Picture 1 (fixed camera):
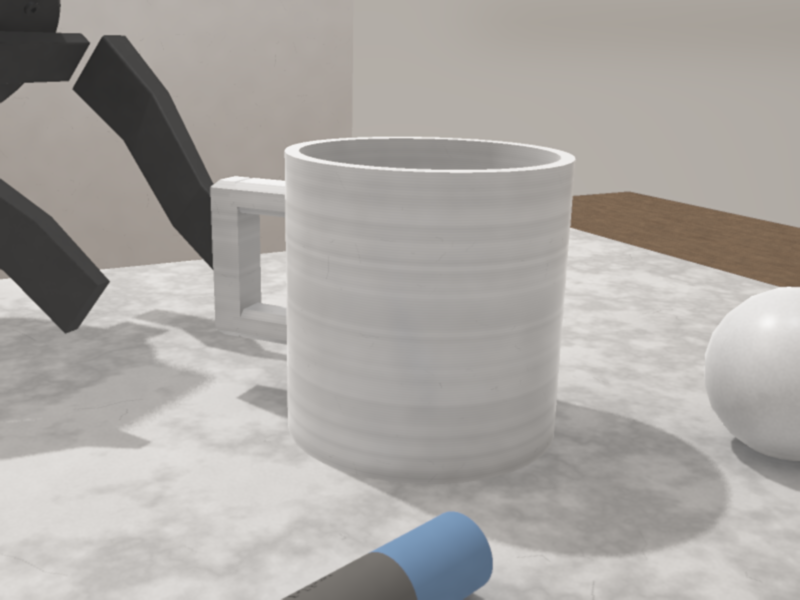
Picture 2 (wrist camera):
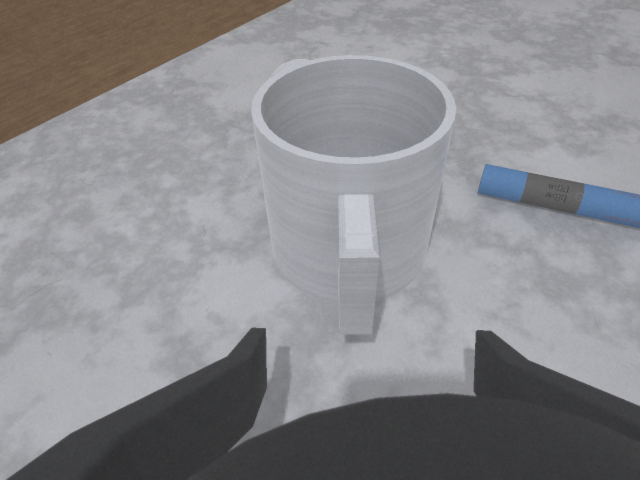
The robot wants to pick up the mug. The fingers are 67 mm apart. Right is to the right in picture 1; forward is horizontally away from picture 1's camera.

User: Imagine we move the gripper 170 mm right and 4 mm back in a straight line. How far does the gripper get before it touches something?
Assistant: About 49 mm
